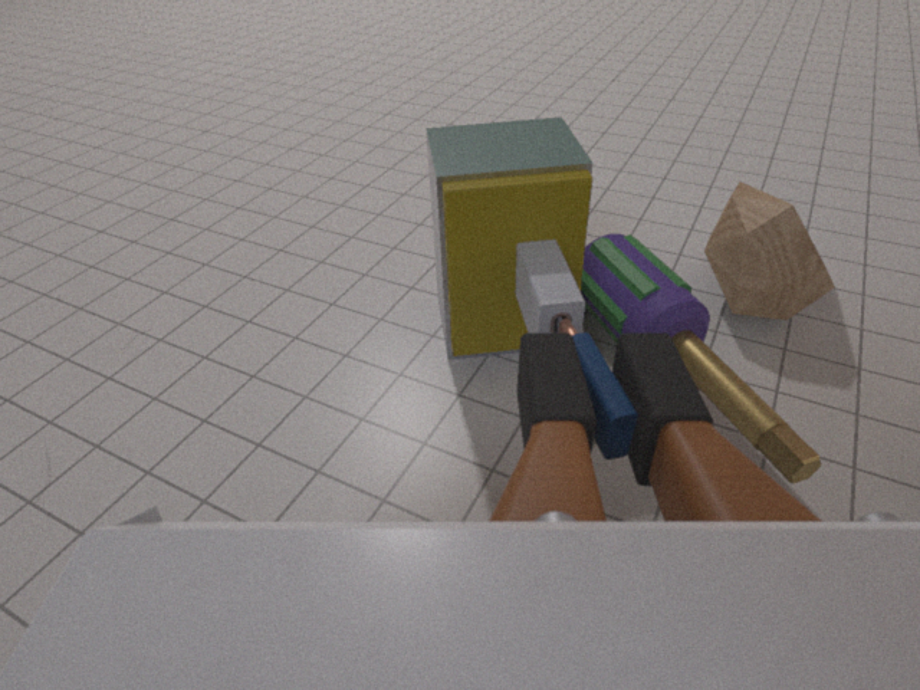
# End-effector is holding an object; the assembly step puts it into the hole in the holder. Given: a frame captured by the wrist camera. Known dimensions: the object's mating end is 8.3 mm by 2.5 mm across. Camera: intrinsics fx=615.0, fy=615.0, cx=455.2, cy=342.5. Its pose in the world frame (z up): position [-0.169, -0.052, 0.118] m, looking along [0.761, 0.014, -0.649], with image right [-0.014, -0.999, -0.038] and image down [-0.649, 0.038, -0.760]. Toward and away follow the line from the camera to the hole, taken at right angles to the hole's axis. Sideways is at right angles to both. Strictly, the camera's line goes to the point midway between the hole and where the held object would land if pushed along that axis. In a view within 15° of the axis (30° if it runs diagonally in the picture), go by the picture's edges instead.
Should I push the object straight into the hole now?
Not yet. Swing the object's back end 5° left, pivoting on its tip. Turn it 2° counterclockwise, as seen from its back end. Move the object 0.5 mm closer to the camera. Then guide it straight in.

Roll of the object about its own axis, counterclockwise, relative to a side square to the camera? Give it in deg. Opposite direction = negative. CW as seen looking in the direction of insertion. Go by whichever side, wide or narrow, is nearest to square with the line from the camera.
-28

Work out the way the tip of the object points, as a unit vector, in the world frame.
[0.98, 0.20, 0.00]

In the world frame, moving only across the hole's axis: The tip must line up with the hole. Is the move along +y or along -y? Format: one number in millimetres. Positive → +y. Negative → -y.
+0.6

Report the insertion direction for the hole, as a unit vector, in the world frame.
[0.99, 0.10, 0.00]

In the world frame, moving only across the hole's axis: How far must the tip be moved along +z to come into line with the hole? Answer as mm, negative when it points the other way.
+0.3

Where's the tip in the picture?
[562, 333]

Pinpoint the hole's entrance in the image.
[560, 331]

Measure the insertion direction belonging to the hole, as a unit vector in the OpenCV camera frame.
[-0.12, -0.64, 0.76]

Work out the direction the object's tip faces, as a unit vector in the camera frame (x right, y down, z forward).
[-0.21, -0.63, 0.75]

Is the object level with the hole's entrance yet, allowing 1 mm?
yes

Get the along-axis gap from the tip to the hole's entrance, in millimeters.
0.3

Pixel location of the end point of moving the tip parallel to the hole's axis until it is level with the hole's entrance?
[562, 332]

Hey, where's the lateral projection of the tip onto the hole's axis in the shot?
[560, 332]
